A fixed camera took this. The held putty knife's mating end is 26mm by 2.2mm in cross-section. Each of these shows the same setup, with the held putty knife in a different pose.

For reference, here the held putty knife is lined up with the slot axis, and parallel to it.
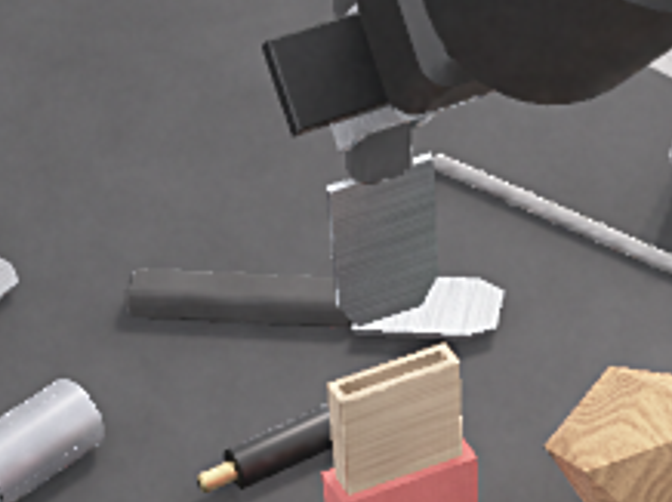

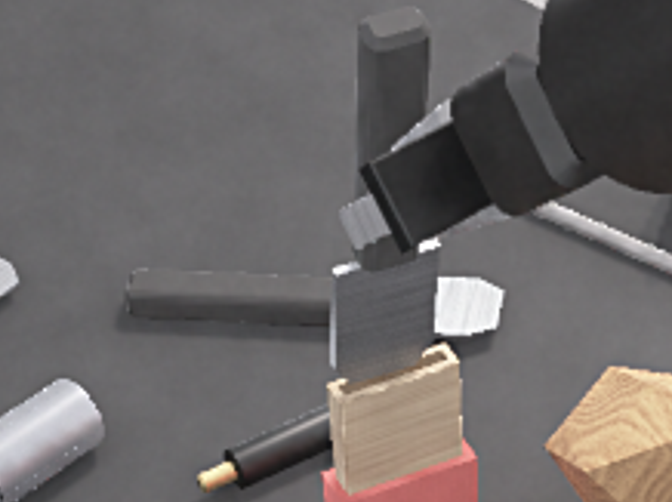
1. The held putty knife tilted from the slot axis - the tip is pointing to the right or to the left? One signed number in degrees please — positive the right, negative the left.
-4

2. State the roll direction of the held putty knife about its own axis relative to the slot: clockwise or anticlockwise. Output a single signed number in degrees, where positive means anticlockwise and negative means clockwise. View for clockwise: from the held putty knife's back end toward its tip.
-3
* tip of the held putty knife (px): [381, 373]
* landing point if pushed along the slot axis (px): [382, 375]

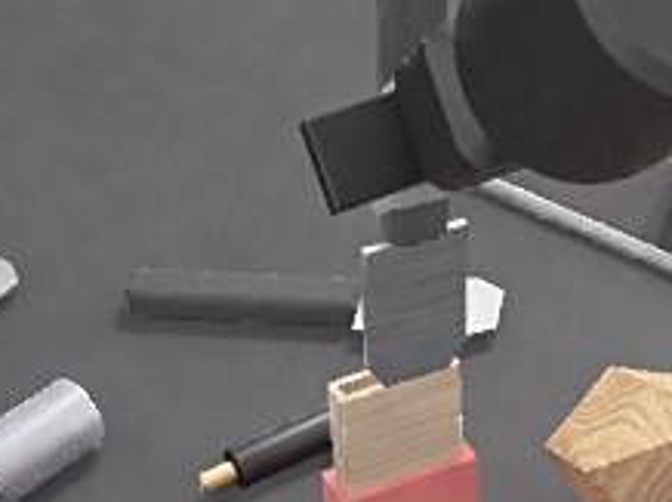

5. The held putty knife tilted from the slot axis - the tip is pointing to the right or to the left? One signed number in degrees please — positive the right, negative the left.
-2

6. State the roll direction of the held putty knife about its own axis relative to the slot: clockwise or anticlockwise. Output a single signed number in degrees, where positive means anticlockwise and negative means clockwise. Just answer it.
0
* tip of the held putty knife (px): [415, 376]
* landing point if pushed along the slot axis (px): [416, 399]

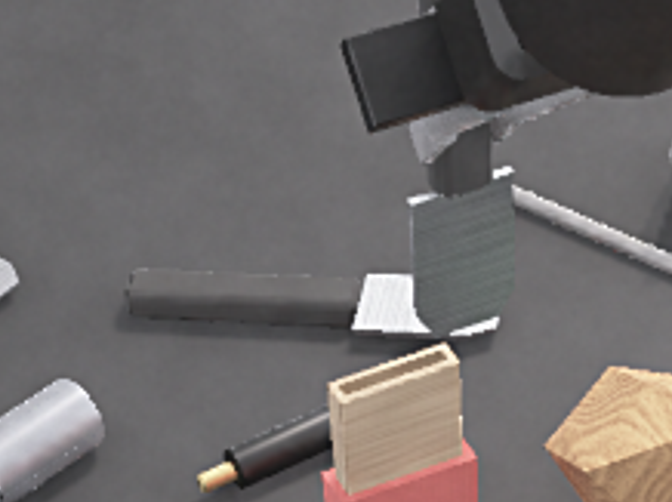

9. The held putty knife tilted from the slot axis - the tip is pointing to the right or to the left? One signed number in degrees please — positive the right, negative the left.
0

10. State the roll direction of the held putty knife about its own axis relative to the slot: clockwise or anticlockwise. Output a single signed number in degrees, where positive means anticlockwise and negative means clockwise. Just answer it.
0
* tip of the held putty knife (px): [465, 326]
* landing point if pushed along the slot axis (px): [467, 355]

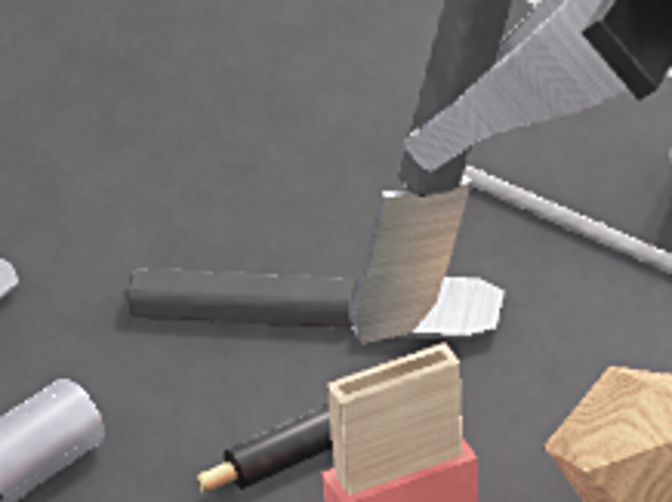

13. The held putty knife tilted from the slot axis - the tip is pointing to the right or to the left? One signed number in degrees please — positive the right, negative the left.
-17

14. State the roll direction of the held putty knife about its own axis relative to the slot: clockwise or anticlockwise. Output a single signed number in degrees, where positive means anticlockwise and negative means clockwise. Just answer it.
13
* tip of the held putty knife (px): [386, 336]
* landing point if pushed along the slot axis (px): [388, 364]

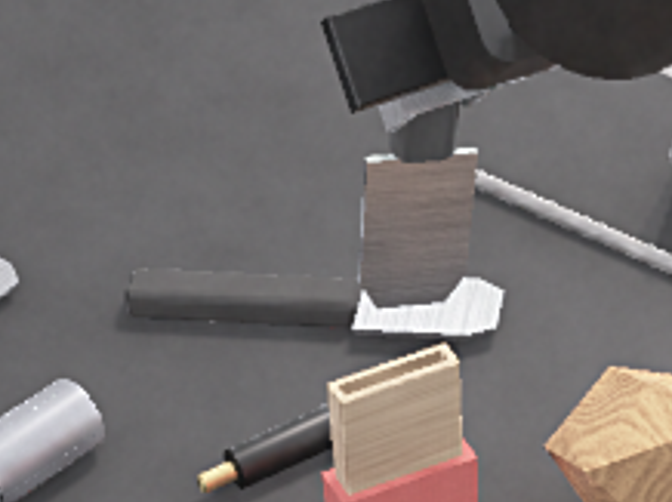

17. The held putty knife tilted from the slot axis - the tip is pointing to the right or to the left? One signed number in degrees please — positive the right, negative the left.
-6

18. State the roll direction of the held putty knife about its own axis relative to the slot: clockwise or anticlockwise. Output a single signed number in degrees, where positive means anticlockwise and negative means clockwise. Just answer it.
-12
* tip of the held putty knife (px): [410, 304]
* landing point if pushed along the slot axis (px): [413, 368]

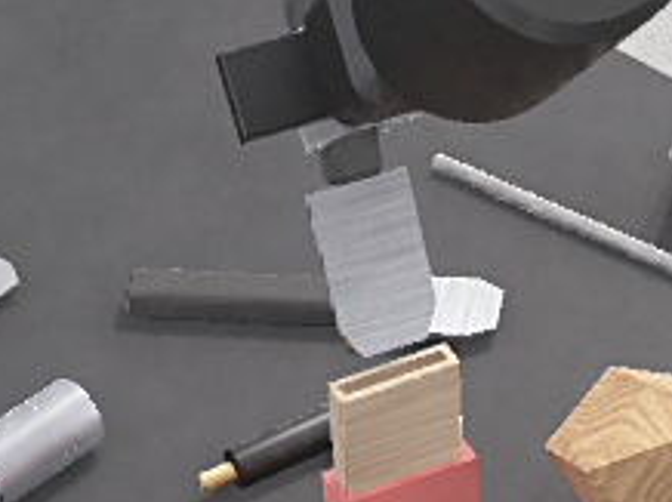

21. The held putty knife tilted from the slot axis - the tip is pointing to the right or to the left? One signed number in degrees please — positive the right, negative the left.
9

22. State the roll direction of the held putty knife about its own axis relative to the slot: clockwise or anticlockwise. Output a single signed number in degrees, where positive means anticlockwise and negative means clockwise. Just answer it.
1
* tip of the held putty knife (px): [394, 347]
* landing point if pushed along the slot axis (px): [395, 363]

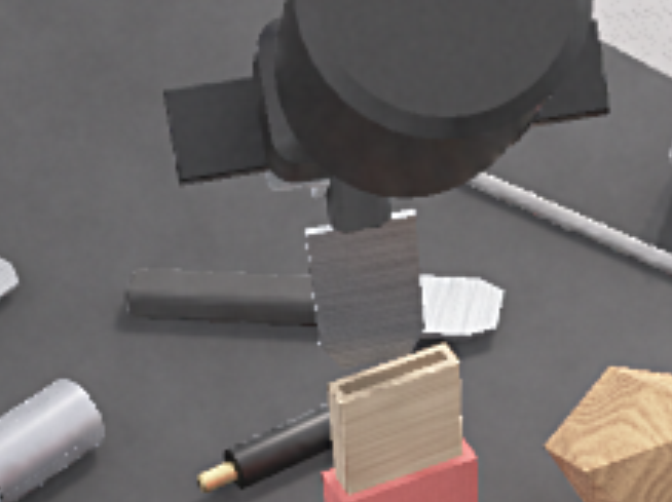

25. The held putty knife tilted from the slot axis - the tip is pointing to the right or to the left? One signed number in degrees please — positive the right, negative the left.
1

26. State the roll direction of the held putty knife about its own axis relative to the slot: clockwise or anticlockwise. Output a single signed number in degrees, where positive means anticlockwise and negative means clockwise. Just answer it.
-14
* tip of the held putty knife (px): [374, 361]
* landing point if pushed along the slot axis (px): [375, 367]
